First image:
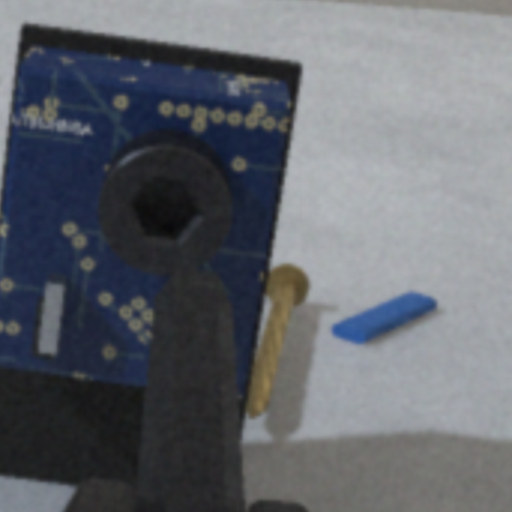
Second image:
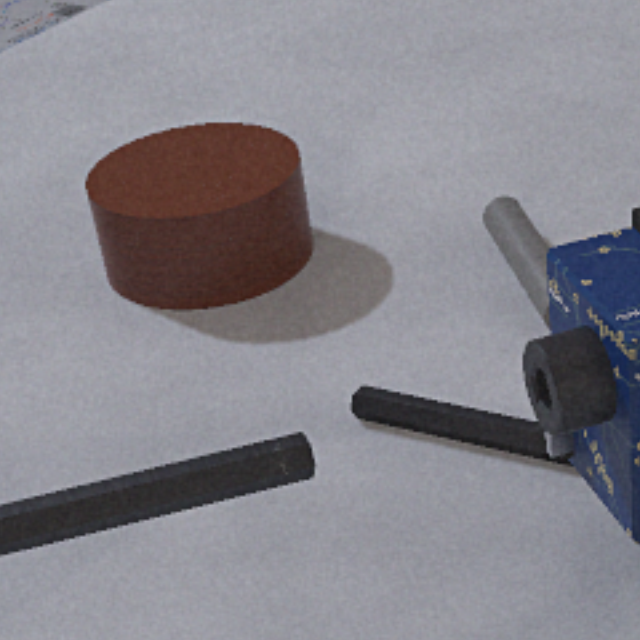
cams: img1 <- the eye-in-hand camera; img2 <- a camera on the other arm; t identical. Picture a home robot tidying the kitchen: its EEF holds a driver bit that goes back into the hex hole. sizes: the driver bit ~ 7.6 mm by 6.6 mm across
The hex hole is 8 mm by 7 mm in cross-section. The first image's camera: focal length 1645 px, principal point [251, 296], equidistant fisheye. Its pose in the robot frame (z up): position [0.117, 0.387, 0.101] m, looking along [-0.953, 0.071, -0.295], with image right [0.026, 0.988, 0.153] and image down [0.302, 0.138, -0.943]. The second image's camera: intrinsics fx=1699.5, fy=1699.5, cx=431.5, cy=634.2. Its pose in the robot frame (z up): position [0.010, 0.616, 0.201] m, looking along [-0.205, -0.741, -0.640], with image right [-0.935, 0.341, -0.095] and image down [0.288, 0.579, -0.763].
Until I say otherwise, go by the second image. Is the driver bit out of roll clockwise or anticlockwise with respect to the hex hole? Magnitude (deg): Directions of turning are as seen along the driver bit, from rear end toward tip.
anticlockwise, 1°
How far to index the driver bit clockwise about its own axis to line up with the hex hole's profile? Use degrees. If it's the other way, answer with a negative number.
1
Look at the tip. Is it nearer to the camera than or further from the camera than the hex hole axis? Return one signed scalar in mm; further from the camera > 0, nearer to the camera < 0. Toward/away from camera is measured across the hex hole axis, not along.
-4.2
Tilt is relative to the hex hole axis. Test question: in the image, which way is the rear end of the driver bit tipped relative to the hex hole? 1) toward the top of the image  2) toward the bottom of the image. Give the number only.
1
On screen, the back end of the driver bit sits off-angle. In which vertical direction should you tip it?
Down
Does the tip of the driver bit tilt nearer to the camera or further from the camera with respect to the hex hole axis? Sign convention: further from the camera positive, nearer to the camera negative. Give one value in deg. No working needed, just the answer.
1
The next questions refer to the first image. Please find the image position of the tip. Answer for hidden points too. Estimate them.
[193, 301]
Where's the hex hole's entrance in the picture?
[164, 212]
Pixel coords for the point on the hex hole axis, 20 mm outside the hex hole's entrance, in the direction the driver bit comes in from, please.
[160, 258]
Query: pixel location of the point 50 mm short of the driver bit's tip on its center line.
[190, 499]
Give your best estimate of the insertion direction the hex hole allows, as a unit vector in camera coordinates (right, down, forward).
[-0.03, -0.30, 0.95]
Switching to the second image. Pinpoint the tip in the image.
[309, 454]
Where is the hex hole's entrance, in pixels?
[540, 389]
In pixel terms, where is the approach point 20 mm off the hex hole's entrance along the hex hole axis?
[427, 420]
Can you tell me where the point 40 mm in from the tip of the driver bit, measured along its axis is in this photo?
[60, 515]
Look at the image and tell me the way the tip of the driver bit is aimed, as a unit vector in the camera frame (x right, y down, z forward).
[0.94, -0.26, 0.23]
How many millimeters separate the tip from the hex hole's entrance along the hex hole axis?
41.0 mm
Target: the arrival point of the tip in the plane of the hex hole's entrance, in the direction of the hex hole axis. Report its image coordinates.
[548, 387]
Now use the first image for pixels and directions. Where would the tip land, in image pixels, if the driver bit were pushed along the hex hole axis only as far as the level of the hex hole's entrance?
[196, 198]
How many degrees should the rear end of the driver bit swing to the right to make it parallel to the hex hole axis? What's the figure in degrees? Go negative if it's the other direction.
0
